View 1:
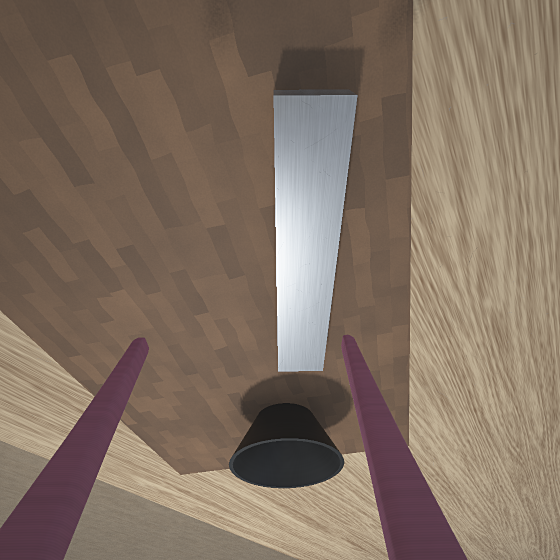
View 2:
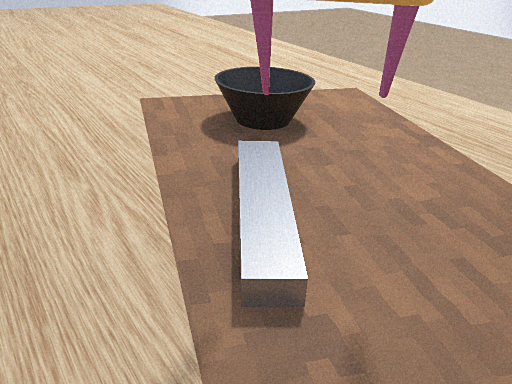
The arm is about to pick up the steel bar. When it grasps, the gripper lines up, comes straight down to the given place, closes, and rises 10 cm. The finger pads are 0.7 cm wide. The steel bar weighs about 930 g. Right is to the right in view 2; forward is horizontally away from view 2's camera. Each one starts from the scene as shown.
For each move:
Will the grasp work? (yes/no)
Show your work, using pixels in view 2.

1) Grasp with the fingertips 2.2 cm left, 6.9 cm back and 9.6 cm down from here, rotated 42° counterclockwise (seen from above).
Open fingertips: (233, 348) and (316, 290)
Their height above the table: 0.3 cm
Way in: clear.
The fingers overlap it by 1.7 cm from their tips.
They only catch its edge, so the first finger pushes it aside.
Answer: no

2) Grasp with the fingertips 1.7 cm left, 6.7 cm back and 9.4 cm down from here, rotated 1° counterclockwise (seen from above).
Open fingertips: (229, 312) and (347, 311)
Their height above the table: 0.5 cm
Way in: clear.
Between the pads: nothing. They close 0.5 cm to the side of it.
Answer: no

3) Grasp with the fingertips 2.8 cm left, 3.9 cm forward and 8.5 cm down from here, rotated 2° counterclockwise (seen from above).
Open fingertips: (221, 195) and (307, 194)
Their height above the table: 1.4 cm
Way in: clear.
The fingers overlap it by 0.6 cm from their tips.
Width at the pads: 3.3 cm
Once gripped, the pads press on it head-on.
Weight: about 930 g
Center of mass: (263, 204), 0.7 cm horizontally from the middle of where it's gripped
The pads can hold that.
Answer: yes

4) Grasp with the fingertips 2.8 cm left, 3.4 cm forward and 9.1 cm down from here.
Open fingertips: (221, 205) and (307, 206)
Their height above the table: 0.7 cm
Way in: clear.
The fingers overlap it by 1.2 cm from their tips.
Width at the pads: 3.3 cm
Once gripped, the pads press on it head-on.
Weight: about 930 g
Center of mass: (263, 204), 0.2 cm horizontally from the middle of where it's gripped
The pads can hold that.
Answer: yes

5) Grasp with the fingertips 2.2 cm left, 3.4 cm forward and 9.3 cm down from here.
Open fingertips: (229, 208) and (316, 209)
Their height above the table: 0.5 cm
Way in: clear.
The fingers overlap it by 1.4 cm from their tips.
Width at the pads: 3.3 cm
Once gripped, the pads press on it head-on.
Weight: about 930 g
Center of mass: (263, 204), 0.2 cm horizontally from the middle of where it's gripped
The pads can hold that.
Answer: yes
